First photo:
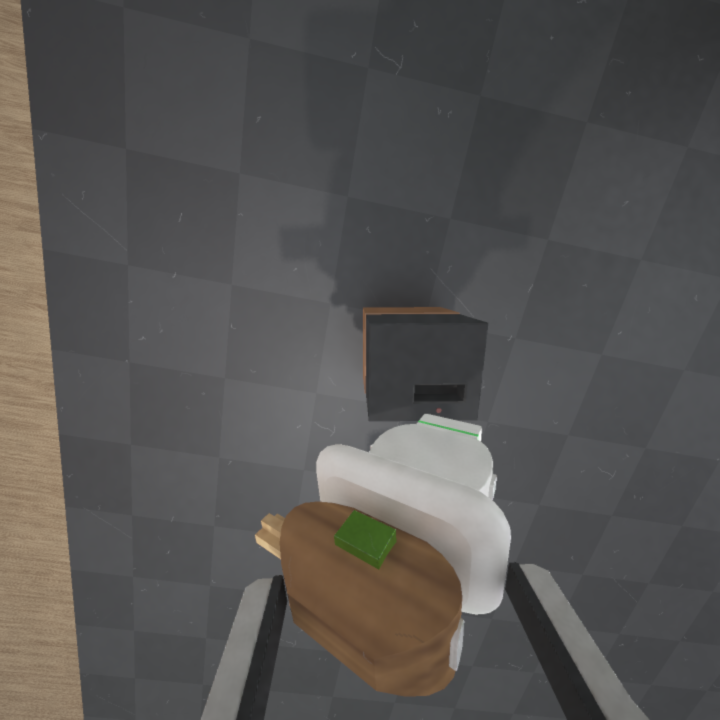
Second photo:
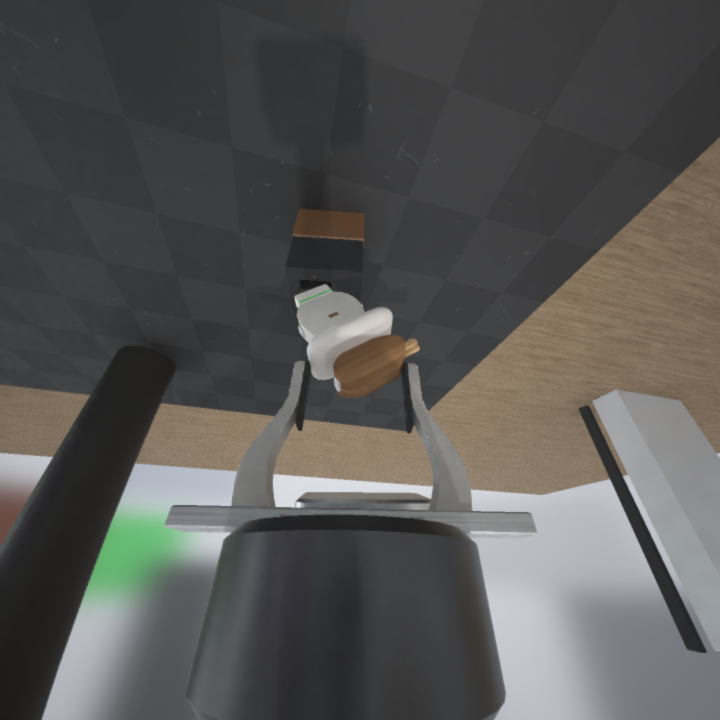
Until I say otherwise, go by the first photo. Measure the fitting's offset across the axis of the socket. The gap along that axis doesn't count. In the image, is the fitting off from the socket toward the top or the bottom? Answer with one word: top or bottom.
bottom

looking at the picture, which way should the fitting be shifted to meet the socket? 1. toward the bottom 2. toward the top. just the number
2

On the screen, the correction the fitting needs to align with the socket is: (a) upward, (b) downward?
(a) upward

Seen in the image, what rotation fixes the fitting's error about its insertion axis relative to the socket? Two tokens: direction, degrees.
clockwise 2

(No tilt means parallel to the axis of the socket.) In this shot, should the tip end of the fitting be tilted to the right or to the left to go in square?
It should be tilted to the left.

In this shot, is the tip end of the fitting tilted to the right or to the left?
It's tilted to the right.

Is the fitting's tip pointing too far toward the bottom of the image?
No

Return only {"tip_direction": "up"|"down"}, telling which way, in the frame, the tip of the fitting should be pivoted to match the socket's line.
{"tip_direction": "down"}
